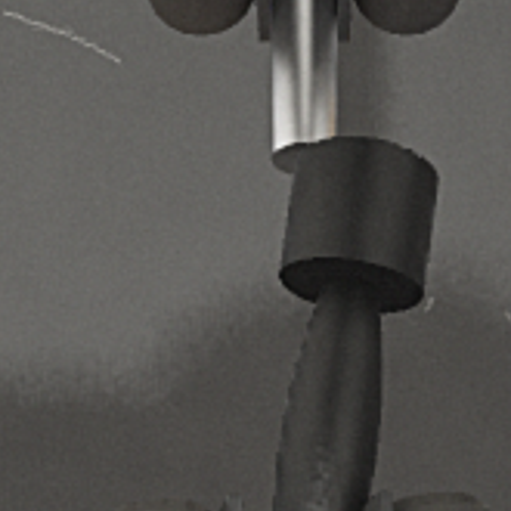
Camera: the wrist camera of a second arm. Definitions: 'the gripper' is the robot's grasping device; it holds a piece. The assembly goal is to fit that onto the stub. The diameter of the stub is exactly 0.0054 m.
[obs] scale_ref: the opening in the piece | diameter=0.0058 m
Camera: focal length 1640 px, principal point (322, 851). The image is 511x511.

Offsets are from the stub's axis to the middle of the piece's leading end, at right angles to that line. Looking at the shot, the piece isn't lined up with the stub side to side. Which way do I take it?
Left

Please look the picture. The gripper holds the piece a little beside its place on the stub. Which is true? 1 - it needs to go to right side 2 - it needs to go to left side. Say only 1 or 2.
2

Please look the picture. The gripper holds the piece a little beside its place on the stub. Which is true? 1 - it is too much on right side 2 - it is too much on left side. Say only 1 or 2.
1

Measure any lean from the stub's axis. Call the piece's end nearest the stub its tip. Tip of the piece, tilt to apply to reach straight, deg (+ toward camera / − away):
-4°

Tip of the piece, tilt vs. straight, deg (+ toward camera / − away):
4°

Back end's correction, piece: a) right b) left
a
